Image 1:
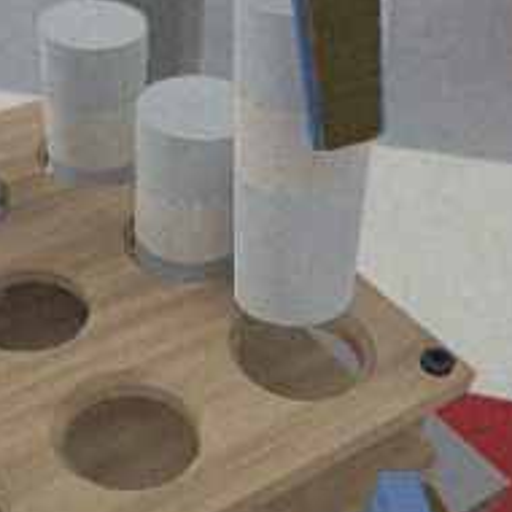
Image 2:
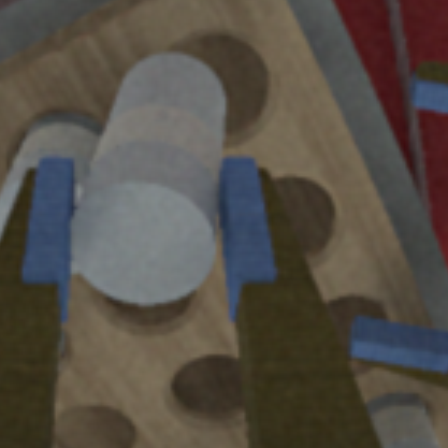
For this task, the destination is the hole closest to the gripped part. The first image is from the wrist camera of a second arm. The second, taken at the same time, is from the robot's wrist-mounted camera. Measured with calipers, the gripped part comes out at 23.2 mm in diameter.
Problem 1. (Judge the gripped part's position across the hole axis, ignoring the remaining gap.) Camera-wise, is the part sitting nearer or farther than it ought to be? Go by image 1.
farther
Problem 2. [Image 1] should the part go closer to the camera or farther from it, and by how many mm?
closer to the camera, 9 mm
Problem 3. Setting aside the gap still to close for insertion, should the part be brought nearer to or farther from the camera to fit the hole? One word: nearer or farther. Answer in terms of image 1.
nearer
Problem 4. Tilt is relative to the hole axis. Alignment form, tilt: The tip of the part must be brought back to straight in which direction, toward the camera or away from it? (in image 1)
The tip must be brought back 3.3° away from the camera.
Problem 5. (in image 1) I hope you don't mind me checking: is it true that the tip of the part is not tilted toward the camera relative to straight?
No
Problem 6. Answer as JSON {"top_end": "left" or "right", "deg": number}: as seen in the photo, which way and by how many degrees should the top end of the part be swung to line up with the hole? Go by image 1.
{"top_end": "right", "deg": 6.4}
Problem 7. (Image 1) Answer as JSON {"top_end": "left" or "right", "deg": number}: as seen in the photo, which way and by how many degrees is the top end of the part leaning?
{"top_end": "left", "deg": 6.4}
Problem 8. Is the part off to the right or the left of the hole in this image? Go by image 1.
The left
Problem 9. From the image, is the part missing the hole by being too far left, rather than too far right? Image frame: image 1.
Yes
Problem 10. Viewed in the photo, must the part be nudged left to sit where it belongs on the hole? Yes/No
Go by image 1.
No
